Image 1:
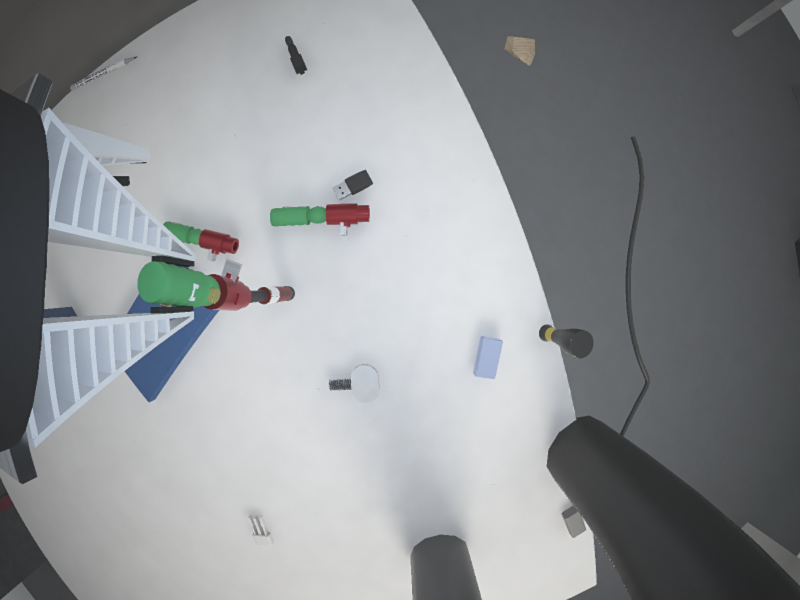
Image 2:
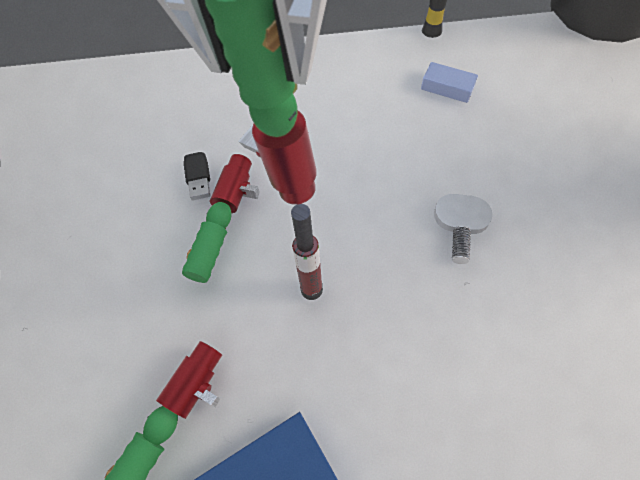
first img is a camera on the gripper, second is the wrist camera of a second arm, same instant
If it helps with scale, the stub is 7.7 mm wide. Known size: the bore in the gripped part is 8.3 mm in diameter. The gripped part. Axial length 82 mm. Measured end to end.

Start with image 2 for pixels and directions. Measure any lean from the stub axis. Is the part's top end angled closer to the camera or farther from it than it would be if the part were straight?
It's angled farther from the camera.
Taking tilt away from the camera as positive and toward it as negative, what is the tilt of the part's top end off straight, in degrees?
+2.6°
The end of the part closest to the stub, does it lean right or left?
It leans right.
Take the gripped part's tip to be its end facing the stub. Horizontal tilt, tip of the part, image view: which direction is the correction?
Left
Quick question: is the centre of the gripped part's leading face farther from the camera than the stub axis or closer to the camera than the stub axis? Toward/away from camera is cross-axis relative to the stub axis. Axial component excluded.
Farther
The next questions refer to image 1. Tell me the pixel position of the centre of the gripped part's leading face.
[241, 296]
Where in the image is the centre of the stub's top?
[245, 297]
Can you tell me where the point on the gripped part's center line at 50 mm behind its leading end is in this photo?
[195, 289]
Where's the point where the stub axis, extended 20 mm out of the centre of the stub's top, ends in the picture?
[231, 298]
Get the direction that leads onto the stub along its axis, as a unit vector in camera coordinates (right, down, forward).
[-0.02, -0.04, 1.00]
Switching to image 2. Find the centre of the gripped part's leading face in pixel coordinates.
[297, 189]
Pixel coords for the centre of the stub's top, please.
[300, 211]
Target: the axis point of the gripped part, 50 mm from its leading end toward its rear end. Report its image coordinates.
[267, 88]
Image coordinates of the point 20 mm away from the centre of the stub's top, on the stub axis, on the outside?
[296, 183]
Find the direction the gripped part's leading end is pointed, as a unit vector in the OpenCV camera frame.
[0.14, 0.49, 0.86]
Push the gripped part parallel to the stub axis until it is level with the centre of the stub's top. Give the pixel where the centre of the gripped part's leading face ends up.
[299, 206]
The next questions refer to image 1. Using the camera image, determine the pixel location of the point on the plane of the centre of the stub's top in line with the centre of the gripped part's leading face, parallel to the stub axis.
[249, 295]
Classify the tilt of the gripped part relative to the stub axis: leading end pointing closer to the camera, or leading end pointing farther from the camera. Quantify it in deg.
Farther, 0.9°
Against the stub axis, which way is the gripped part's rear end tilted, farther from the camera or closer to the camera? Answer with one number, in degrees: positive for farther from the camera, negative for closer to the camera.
-0.9
